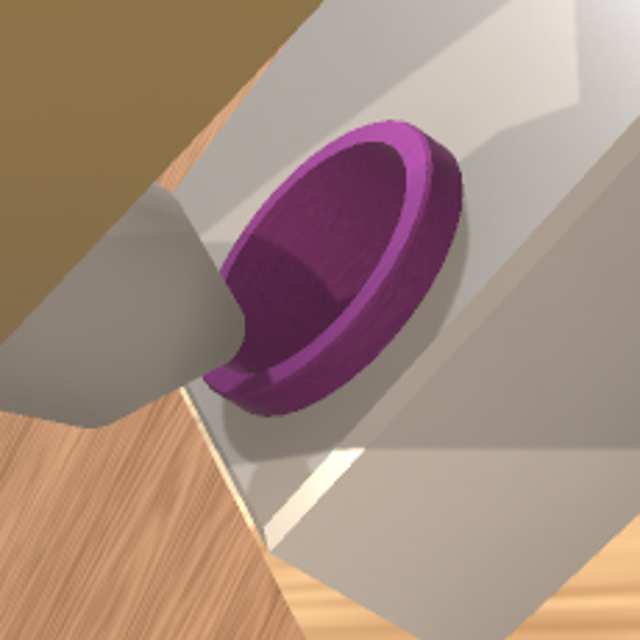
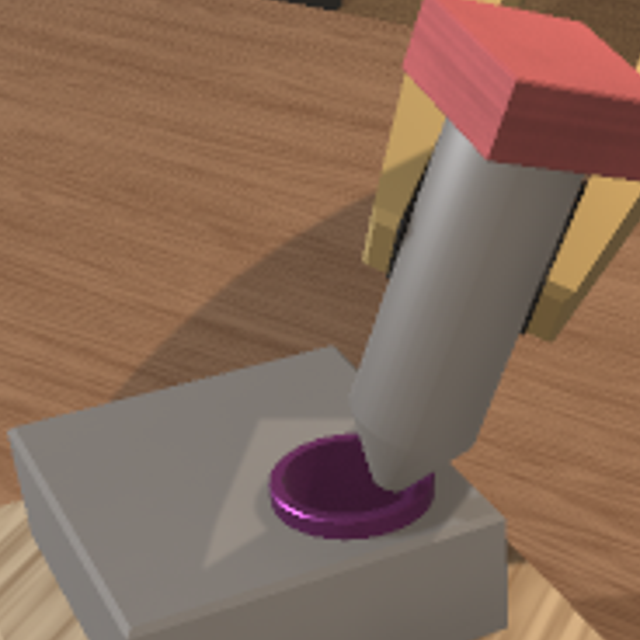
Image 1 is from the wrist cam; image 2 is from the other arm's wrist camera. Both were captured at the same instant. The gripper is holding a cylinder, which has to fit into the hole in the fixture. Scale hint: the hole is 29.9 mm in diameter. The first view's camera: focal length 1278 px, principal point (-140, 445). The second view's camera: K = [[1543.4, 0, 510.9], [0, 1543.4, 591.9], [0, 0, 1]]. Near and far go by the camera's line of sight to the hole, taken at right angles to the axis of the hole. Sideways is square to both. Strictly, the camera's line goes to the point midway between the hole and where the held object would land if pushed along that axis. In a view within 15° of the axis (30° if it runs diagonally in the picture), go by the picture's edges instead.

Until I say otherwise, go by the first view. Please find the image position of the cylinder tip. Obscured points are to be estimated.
(221, 334)
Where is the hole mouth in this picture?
(301, 257)
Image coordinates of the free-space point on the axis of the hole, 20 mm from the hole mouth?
(162, 166)
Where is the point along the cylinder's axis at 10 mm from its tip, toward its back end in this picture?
(153, 316)
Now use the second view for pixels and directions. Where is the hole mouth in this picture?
(351, 474)
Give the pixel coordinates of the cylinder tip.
(389, 480)
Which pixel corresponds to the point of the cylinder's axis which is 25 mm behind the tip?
(426, 382)
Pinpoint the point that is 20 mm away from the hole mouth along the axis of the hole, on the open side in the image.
(344, 393)
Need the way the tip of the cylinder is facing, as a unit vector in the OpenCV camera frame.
[-0.34, 0.76, 0.56]
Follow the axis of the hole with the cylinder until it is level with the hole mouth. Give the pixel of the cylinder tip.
(390, 494)
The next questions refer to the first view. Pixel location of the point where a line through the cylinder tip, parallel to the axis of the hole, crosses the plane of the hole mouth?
(246, 349)
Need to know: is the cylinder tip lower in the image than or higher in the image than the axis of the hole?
lower
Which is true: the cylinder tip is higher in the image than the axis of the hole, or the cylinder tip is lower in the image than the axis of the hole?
lower
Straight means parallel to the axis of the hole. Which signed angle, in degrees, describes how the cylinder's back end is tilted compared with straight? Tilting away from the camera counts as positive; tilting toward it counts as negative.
-17°
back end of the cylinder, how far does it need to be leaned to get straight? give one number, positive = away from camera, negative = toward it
+17°
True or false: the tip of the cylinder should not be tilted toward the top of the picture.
True
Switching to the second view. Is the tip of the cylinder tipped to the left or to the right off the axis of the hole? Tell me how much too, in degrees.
21° left
